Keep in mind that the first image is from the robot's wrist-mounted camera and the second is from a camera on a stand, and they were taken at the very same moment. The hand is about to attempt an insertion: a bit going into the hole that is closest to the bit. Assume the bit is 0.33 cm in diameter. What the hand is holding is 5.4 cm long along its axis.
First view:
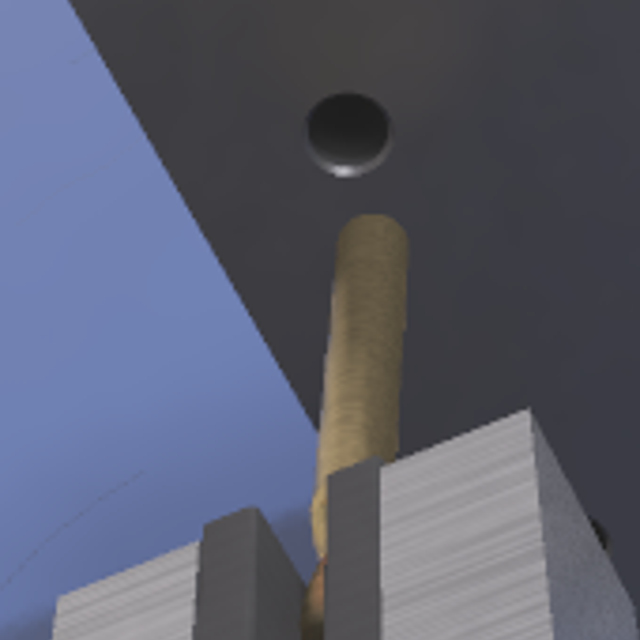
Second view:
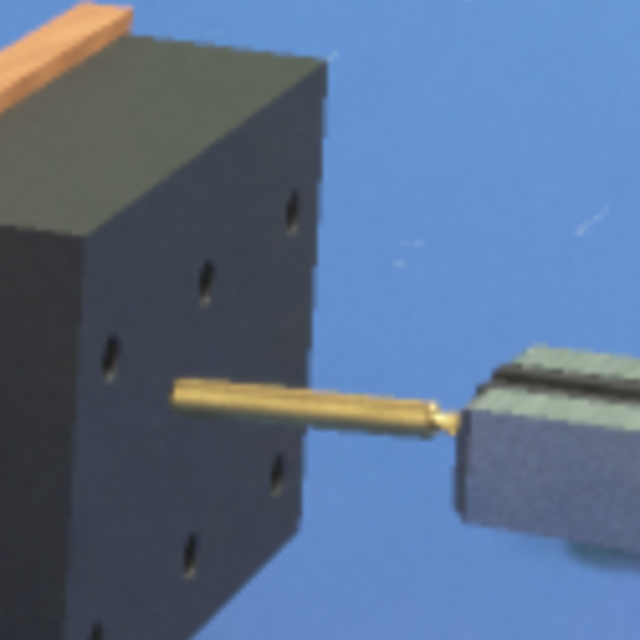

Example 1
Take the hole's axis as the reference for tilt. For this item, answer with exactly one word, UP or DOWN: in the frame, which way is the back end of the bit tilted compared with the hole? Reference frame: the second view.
UP
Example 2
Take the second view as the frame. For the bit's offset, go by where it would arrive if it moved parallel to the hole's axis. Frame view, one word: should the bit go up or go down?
up
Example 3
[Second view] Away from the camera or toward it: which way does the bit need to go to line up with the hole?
toward
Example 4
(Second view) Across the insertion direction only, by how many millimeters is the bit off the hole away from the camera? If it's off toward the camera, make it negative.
+1 mm
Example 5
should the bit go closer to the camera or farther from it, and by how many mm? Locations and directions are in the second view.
closer to the camera, 1 mm
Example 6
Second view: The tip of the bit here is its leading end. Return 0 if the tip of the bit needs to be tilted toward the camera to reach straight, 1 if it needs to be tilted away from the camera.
0
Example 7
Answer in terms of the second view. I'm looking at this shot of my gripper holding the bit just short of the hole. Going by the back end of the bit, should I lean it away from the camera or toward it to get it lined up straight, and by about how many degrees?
Away from the camera, 2°
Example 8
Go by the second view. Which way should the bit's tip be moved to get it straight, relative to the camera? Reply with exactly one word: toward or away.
toward
